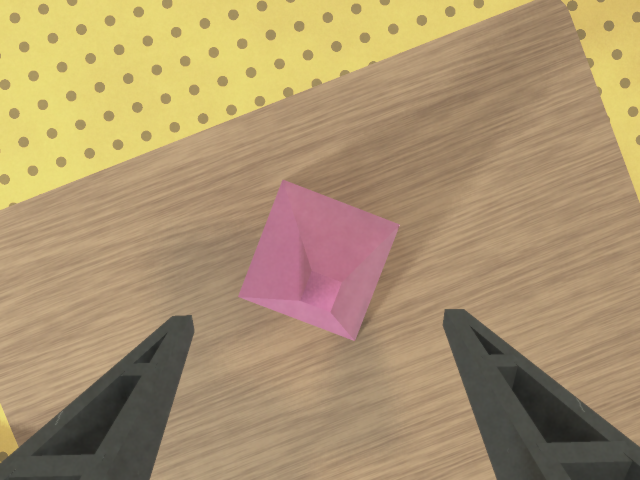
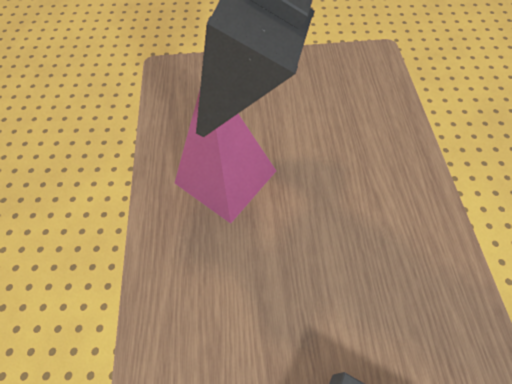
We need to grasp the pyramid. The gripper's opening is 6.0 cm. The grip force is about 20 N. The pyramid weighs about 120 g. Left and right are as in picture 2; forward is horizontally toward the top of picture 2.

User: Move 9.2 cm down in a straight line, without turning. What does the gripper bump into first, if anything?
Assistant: The pyramid
